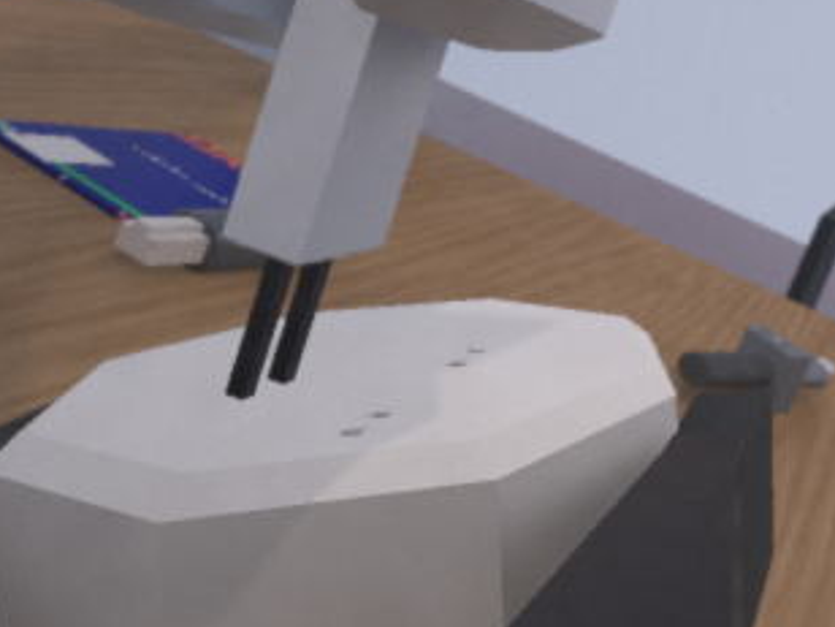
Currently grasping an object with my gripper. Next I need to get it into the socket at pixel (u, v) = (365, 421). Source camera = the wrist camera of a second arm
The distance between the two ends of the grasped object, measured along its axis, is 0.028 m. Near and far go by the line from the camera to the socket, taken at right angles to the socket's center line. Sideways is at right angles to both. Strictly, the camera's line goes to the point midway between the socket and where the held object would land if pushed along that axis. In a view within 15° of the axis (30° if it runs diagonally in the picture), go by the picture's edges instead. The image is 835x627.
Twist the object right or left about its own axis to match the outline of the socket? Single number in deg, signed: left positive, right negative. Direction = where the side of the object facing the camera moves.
-3

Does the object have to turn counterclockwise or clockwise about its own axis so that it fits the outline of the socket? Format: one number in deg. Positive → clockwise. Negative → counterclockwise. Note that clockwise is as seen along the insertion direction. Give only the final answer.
-3

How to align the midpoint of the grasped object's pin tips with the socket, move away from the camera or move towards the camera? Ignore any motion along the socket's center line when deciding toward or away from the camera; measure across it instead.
away

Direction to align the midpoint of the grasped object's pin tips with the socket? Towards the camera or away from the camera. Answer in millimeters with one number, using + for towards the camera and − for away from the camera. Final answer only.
-8

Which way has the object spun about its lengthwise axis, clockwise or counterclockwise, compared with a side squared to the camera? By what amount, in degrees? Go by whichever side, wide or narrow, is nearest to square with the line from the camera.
clockwise, 30 degrees

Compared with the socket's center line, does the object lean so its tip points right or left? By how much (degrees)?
left, 18 degrees
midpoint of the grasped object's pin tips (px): [260, 387]
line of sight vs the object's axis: 67 degrees
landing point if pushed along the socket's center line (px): [266, 482]
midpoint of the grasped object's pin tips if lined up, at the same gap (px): [361, 338]
